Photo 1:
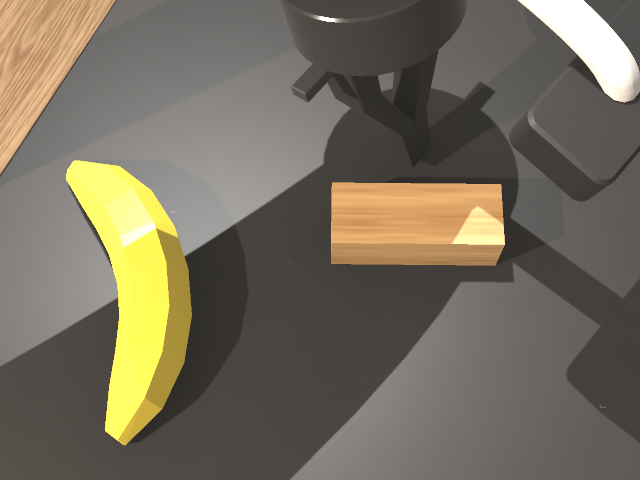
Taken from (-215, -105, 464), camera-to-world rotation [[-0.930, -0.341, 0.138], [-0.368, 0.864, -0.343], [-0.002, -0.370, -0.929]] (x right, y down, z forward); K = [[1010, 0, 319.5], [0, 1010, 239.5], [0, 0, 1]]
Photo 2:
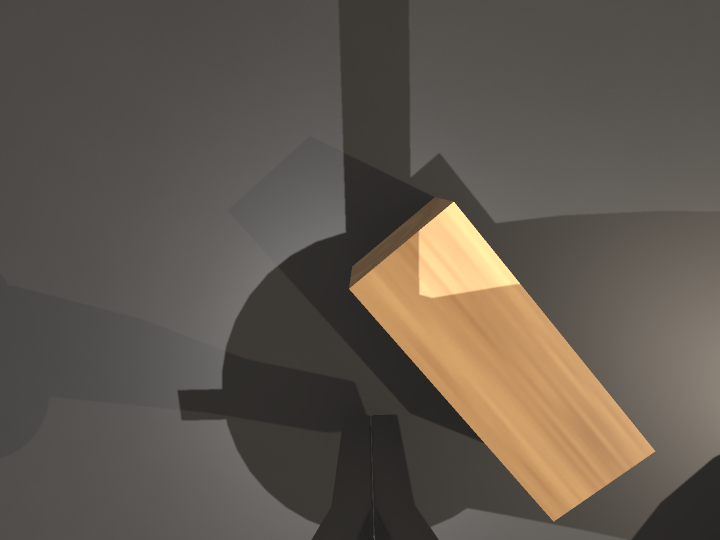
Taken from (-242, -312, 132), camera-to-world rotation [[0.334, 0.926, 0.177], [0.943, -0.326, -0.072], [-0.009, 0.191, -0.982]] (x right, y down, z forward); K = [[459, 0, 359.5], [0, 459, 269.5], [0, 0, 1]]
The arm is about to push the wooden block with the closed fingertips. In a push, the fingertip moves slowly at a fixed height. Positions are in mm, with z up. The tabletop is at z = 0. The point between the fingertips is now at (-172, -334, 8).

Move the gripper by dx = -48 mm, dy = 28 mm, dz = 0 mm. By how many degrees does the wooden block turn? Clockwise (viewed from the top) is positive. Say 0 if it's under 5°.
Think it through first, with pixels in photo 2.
The push goes from (371, 434) to (410, 251).
In photo 2, it goes mostly up.
The center of mass is at (491, 351). Projected to the push's height, it's at (485, 343).
The push's line passes left of the center of mass.
Pushing up, left of the center of mass, turns it clockwise.
Answer: 28

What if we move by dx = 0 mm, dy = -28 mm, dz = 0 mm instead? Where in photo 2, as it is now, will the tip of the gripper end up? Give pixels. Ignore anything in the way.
(282, 462)

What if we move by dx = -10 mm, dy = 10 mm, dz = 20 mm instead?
(397, 431)
